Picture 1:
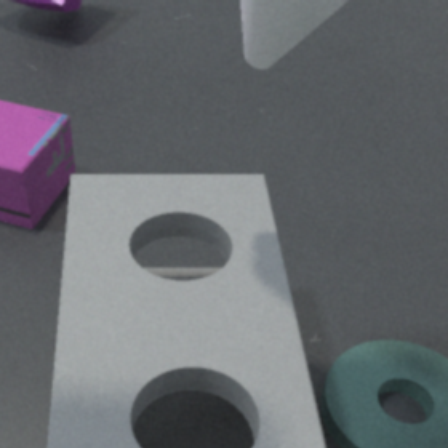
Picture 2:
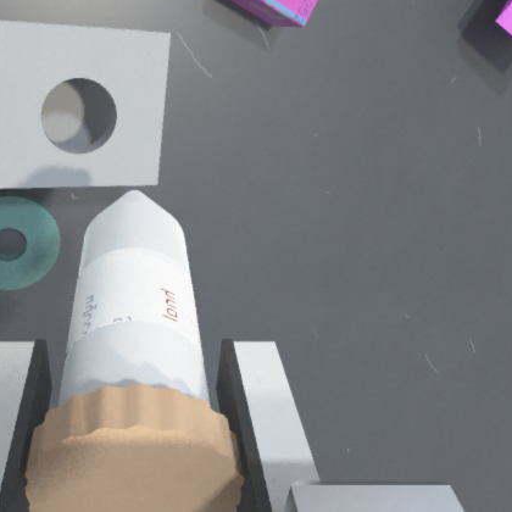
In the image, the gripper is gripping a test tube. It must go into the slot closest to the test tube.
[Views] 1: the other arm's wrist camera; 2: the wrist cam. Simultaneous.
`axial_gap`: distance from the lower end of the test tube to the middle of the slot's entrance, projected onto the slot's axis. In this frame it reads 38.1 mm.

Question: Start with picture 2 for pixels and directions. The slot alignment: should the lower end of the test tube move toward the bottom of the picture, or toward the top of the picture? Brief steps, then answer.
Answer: Tip at [134, 199], slot at [79, 117]
Gap along the axis ≈ 38.1 mm
Pushed straight in, it lands at [102, 159]
Its miss has a component of 43.6 px toward the bottom of the picture
Scale that way ≈ 3.11 px/mm
Offset = 43.6 / 3.11 = 14.0 mm
Answer: up
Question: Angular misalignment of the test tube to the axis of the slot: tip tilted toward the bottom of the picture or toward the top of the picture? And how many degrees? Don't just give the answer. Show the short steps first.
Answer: Tip at [134, 199]
50 mm back along its center line: [134, 355]
If it were straight, that would be at [218, 307]
The difference has a component of 43.8 px toward the bottom of the picture
At about 5.23 px/mm, that's 43.8 / 5.23 = 8.4 mm
Its tail end leans asin(8.4 / 50) = 10° that way, so its tip points toward the top of the picture
Answer: up, 10°
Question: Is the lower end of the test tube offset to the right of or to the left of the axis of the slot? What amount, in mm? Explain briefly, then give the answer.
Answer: Tip at [134, 199], slot at [79, 117]
Gap along the axis ≈ 38.1 mm
Pushed straight in, it lands at [102, 159]
Its miss has a component of 21.6 px right
Scale that way ≈ 3.14 px/mm
Offset = 21.6 / 3.14 = 6.9 mm
Answer: right, 6.9 mm
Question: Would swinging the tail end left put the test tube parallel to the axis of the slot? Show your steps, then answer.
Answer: Tip at [134, 199]
50 mm back along its center line: [134, 355]
If it were straight, that would be at [218, 307]
The difference has a component of 78.6 px left
At about 5.94 px/mm, that's 78.6 / 5.94 = 13.2 mm
Its tail end leans asin(13.2 / 50) = 15° that way, so its tip points right
Answer: no
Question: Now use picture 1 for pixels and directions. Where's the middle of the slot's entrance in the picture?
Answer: [180, 244]
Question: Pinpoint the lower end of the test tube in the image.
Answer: [258, 58]
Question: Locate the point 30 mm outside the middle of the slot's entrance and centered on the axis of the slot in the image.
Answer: [187, 121]
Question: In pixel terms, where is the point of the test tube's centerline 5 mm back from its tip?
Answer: [267, 35]
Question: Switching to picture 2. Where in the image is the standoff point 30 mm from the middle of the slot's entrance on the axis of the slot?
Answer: [99, 139]
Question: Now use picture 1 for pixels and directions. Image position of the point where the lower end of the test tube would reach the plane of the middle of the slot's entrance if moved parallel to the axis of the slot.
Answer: [235, 222]
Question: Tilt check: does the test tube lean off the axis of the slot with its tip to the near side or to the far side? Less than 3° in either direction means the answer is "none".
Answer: far side
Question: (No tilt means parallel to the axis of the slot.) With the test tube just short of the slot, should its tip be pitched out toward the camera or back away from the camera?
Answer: Out toward the camera
